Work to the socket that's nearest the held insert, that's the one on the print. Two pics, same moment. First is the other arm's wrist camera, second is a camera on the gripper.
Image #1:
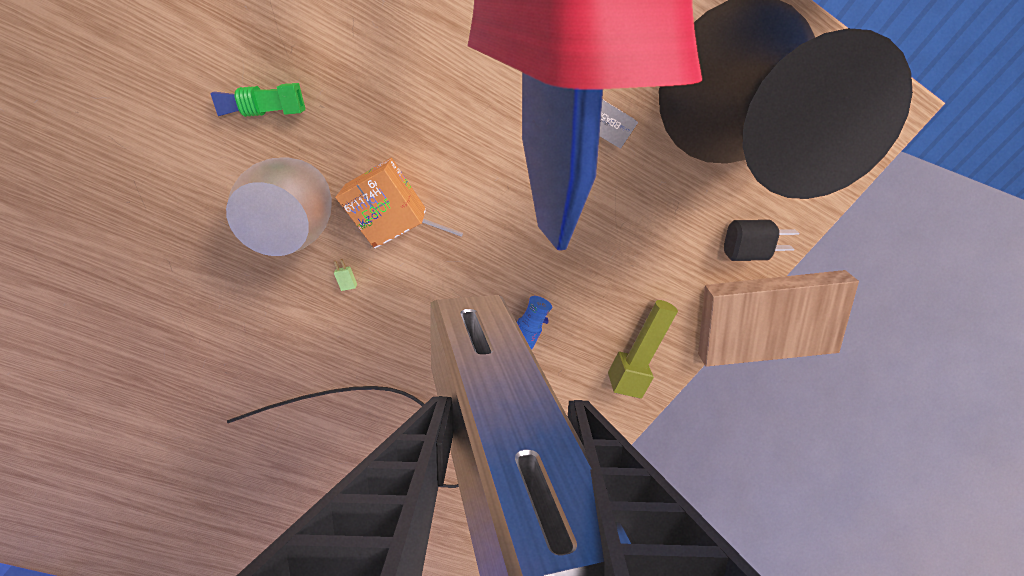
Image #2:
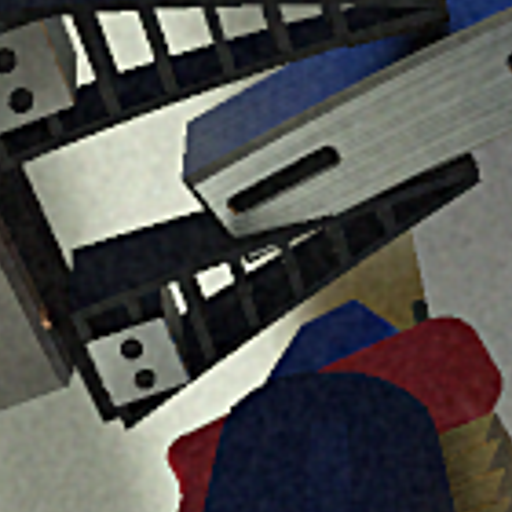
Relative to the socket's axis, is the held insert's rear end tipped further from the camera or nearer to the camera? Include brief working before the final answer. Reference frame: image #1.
If it were straight, the held insert would be seen about 69° from end-on
It's seen about 65° from end-on
Its rear end leans 69 - 65 = 4° nearer to the camera, so its tip points further from the camera
=> nearer

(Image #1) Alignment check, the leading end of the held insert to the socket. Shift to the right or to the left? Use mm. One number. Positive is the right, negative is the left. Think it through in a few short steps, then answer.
Tip at (551, 236), socket at (543, 497)
Gap along the axis ≈ 50.2 mm
Pushed straight in, it lands at (526, 469)
Its miss has a component of 19.8 px to the left
Scale that way ≈ 5.15 px/mm
Offset = 19.8 / 5.15 = 3.8 mm
=> +3.8

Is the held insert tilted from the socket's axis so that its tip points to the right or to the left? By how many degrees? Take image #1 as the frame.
3 degrees right

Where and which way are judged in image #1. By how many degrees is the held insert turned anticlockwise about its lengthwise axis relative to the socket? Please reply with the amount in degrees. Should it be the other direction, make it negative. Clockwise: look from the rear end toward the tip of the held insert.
0

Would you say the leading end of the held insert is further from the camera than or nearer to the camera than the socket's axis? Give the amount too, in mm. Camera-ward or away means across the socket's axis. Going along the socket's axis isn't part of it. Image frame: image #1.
6.1 mm further

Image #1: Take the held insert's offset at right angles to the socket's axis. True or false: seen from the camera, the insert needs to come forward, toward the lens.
True
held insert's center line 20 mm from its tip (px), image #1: (556, 102)
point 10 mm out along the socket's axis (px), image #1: (548, 458)
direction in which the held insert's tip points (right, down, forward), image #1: [0.00, 0.86, 0.51]
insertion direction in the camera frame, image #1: [-0.06, 0.88, 0.46]
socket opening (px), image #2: (283, 181)
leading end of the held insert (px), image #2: (330, 315)
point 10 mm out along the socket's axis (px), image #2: (284, 207)
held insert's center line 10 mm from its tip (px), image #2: (330, 353)
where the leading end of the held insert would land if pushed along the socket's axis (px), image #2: (312, 159)
